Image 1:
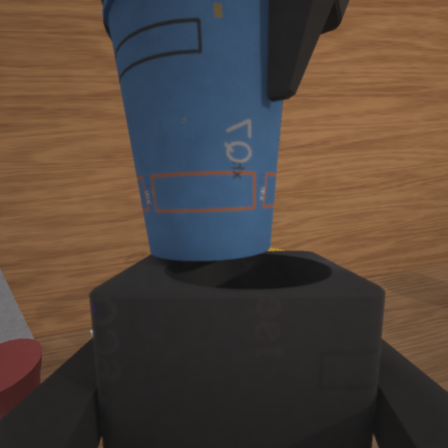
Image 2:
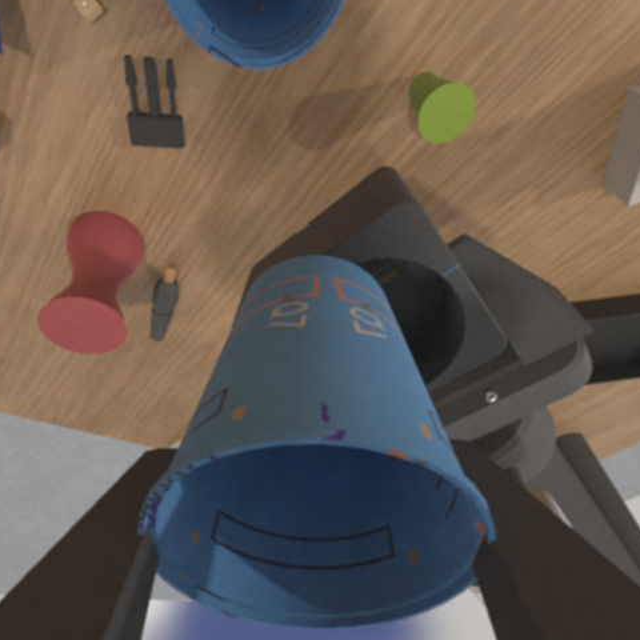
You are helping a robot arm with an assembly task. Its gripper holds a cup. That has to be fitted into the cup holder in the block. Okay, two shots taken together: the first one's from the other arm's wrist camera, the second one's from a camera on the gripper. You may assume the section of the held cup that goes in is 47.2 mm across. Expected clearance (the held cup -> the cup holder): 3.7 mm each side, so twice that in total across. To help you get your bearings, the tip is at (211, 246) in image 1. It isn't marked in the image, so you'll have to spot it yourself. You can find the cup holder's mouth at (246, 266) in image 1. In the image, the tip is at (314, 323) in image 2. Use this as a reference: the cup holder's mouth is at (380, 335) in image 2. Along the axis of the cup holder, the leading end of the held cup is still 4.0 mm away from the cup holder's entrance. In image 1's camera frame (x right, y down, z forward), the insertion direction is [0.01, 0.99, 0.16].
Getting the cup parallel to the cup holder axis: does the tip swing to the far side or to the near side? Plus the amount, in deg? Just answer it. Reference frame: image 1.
Near side, 3°
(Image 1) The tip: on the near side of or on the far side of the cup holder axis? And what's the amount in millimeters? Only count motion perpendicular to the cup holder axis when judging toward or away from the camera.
Far side, 18.8 mm
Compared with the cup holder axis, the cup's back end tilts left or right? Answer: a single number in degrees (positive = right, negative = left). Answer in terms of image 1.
-1
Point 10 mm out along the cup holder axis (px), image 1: (246, 236)
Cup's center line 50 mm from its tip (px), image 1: (204, 111)
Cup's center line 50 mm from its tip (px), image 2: (314, 446)
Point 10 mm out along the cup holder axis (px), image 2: (384, 352)
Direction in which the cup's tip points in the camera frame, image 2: [0.04, -0.59, 0.80]
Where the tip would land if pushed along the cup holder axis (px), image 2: (314, 317)
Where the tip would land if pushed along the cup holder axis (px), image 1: (211, 256)
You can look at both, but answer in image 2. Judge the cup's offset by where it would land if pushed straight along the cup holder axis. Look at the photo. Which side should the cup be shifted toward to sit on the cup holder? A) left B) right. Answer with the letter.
B
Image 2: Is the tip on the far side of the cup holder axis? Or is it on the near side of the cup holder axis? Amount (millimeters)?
Near side, 9.5 mm
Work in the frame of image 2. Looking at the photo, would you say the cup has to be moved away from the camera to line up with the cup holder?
Yes
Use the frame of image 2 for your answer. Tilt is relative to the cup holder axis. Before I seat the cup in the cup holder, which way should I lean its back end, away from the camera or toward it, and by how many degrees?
Toward the camera, by 3 degrees.
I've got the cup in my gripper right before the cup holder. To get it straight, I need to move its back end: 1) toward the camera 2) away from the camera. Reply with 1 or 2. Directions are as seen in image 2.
1
